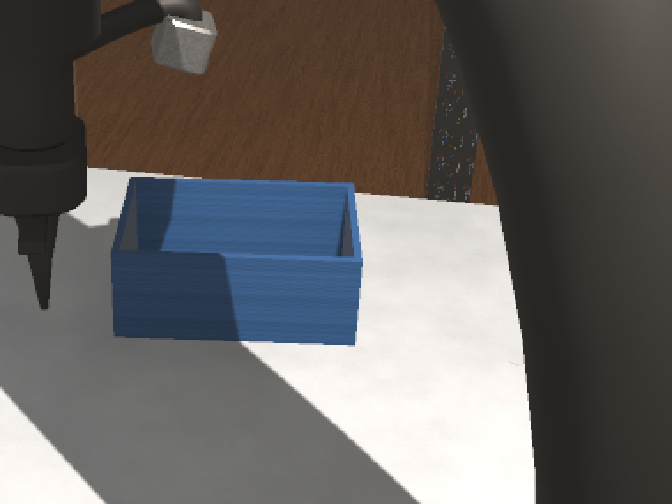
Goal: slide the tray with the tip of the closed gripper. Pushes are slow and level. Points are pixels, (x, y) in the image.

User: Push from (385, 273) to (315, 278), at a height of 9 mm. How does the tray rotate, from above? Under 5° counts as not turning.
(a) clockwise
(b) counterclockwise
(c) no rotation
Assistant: c
